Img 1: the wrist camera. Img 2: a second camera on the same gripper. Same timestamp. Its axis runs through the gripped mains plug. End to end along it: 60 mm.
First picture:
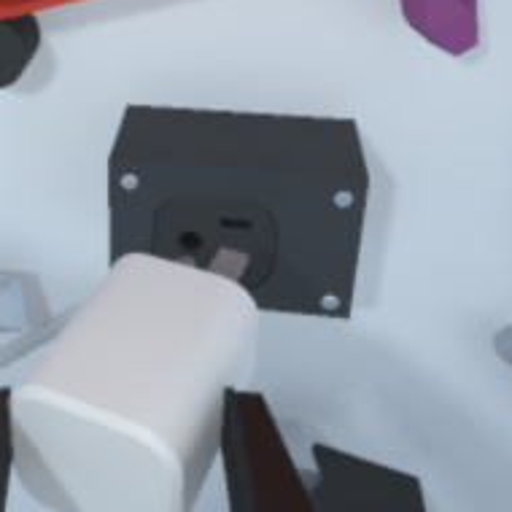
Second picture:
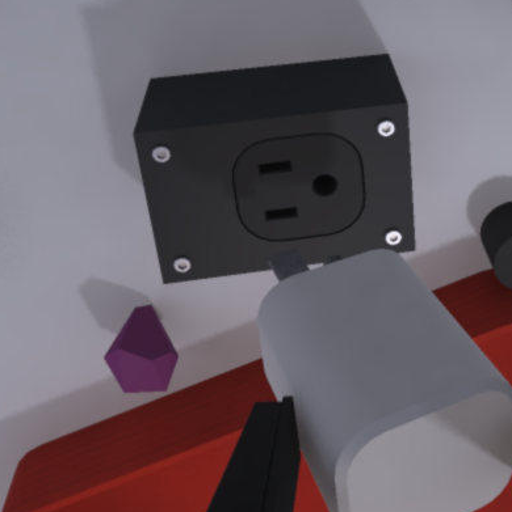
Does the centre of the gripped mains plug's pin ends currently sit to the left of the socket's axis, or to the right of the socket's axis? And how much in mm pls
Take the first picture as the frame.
0 mm

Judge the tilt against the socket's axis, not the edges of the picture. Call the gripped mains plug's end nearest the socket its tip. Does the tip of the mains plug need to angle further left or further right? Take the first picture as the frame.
Further left

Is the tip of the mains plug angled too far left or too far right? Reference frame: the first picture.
Too far right

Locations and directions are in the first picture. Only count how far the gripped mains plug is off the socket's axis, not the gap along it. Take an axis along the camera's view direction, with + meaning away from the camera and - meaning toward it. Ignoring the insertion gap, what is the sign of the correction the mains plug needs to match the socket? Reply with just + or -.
+

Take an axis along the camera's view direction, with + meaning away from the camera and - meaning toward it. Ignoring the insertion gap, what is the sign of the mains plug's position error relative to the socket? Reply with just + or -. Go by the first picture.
-

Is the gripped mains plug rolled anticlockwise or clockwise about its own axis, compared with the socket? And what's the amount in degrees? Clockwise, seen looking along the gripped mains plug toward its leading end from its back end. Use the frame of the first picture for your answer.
0°

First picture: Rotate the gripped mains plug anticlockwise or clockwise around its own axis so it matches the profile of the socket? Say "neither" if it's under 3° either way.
neither
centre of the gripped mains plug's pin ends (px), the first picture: (211,270)
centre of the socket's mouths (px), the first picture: (213,243)
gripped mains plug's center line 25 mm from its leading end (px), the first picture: (168,340)
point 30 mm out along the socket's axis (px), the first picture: (207,323)
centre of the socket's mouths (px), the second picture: (300,188)
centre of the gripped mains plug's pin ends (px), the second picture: (306,271)
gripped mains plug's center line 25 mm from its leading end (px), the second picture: (351,340)
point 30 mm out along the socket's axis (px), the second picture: (306,263)
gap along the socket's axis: 22 mm
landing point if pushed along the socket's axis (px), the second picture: (302,217)
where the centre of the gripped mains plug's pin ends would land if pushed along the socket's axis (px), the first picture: (216,216)

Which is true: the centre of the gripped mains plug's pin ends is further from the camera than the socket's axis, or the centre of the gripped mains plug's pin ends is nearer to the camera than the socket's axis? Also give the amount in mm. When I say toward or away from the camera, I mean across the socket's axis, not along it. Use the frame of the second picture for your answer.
8 mm further

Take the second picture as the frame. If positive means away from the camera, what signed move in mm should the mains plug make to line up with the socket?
-8 mm
